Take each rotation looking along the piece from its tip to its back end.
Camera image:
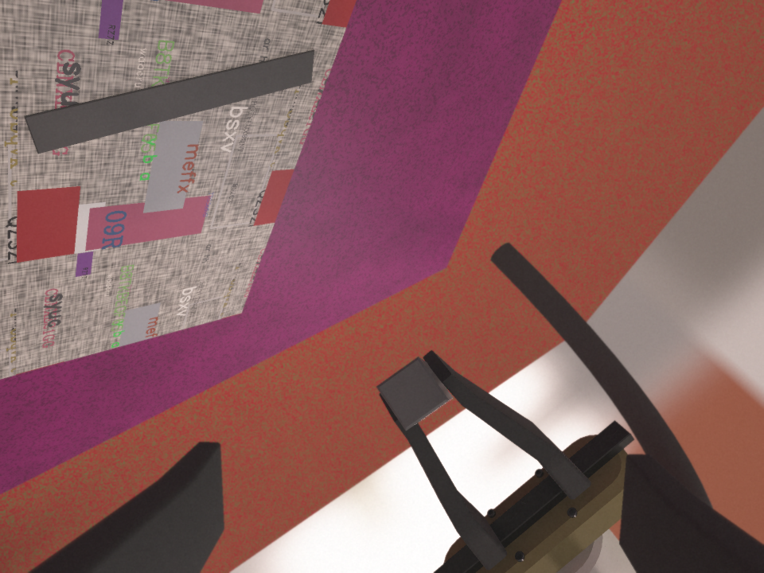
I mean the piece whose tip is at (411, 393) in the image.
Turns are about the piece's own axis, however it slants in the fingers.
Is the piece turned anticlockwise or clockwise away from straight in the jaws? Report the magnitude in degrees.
4.4 deg clockwise
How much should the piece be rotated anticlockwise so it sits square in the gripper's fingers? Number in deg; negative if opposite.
+4.4
